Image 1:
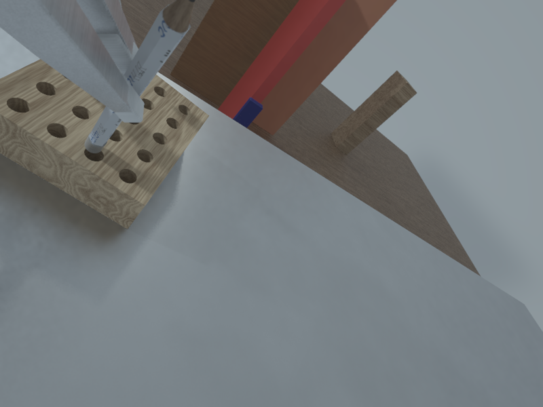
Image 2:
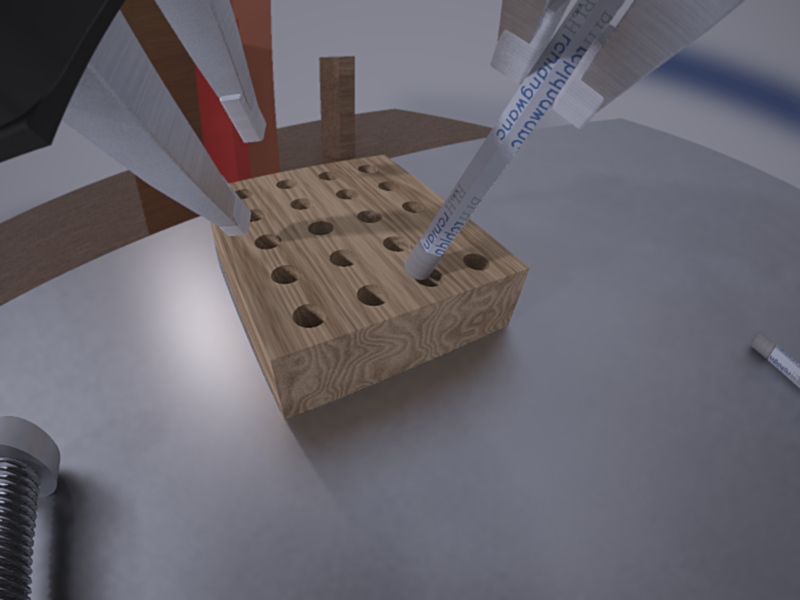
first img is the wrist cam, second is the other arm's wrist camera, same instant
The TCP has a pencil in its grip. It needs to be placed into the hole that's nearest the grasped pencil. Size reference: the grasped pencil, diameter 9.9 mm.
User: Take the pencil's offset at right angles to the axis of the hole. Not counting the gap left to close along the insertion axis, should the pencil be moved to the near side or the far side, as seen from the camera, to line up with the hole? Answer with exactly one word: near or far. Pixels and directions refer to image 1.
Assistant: near
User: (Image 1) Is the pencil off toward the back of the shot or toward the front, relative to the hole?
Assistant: Toward the back
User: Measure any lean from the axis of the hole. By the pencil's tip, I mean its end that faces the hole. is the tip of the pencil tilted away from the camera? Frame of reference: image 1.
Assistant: yes
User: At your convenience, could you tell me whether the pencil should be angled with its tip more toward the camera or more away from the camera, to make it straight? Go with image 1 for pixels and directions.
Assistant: Toward
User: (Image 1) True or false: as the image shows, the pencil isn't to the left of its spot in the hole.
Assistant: False
